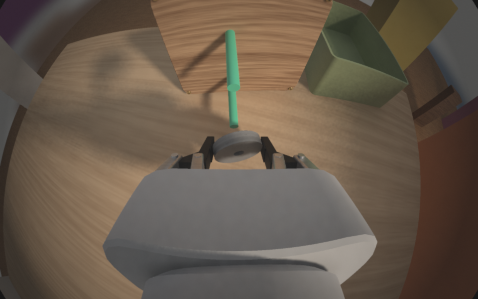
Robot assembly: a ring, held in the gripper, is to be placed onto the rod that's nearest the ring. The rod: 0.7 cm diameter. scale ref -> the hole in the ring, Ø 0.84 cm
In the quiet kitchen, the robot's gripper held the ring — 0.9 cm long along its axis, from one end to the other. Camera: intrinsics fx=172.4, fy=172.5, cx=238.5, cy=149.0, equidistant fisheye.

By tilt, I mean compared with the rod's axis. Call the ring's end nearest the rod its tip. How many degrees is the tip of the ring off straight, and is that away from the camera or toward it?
6°, away from the camera

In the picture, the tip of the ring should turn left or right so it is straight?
right

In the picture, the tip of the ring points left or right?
left
